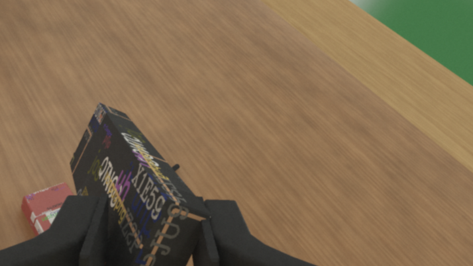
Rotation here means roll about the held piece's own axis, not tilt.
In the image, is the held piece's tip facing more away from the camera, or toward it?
away

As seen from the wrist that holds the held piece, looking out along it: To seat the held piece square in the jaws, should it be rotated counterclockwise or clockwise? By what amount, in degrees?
counterclockwise, 25 degrees

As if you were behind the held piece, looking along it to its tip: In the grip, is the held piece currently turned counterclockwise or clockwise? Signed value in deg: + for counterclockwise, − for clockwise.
-25

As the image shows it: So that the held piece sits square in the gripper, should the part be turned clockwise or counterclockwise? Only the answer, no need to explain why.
counterclockwise

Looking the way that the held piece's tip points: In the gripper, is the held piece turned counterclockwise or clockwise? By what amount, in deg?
clockwise, 25 degrees
